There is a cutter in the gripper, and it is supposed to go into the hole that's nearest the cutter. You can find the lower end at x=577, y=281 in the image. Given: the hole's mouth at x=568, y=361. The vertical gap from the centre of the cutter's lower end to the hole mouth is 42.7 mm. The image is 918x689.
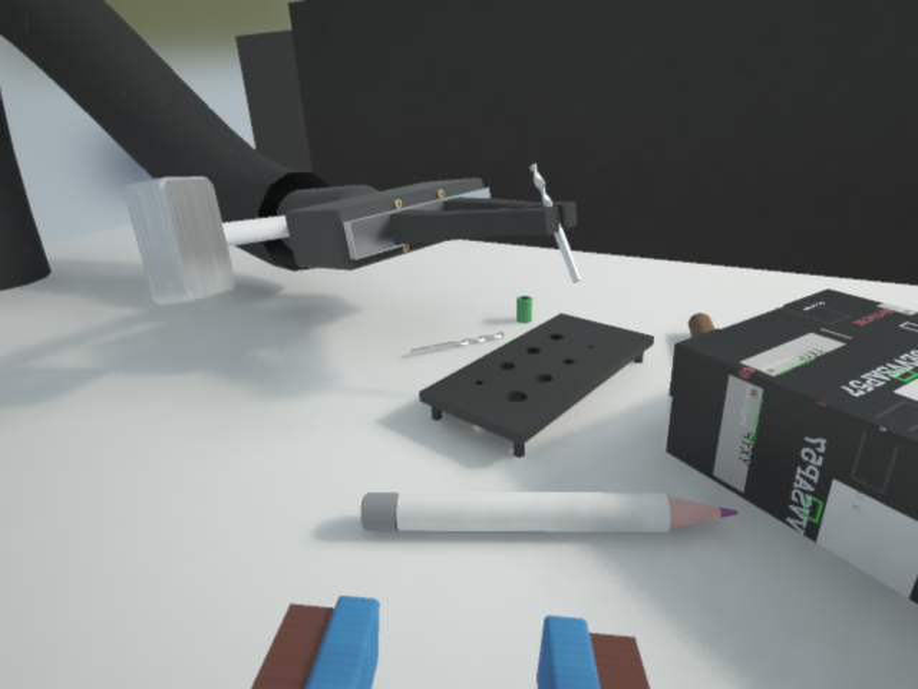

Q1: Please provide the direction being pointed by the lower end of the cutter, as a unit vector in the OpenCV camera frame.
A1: [0.35, 0.94, -0.05]

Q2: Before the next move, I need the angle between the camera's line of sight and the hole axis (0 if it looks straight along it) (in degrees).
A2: 64 degrees

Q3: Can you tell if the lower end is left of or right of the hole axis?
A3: right

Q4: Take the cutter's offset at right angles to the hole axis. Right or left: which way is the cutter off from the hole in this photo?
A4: It's off to the right.

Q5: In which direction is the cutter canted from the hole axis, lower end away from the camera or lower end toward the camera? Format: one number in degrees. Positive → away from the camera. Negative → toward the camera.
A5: -23

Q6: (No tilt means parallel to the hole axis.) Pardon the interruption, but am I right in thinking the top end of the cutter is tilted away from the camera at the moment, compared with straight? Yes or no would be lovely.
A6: Yes

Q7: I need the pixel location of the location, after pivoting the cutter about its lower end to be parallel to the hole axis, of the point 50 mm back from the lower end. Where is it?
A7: x=581, y=174

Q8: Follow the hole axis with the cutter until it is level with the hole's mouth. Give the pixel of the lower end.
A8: x=574, y=361

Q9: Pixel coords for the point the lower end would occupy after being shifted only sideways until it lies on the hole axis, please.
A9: x=571, y=281
